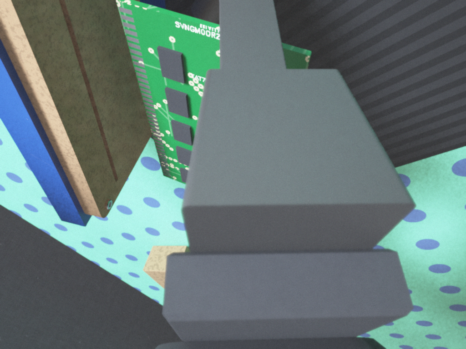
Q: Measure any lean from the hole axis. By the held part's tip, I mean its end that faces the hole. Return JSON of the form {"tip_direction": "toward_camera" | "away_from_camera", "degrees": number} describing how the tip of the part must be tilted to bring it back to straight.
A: {"tip_direction": "toward_camera", "degrees": 7}

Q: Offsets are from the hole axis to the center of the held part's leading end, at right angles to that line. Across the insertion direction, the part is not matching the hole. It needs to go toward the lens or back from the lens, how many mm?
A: Toward the lens, 2 mm.

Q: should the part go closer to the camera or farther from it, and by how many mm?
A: closer to the camera, 2 mm

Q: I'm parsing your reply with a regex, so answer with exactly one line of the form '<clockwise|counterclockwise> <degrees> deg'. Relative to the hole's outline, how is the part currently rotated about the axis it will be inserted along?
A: counterclockwise 7 deg

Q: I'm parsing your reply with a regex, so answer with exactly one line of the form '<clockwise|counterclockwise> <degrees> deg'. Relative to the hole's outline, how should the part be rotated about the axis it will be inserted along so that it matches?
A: clockwise 7 deg

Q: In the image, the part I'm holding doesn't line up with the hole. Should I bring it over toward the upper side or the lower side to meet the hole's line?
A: lower

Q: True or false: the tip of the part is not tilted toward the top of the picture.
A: False
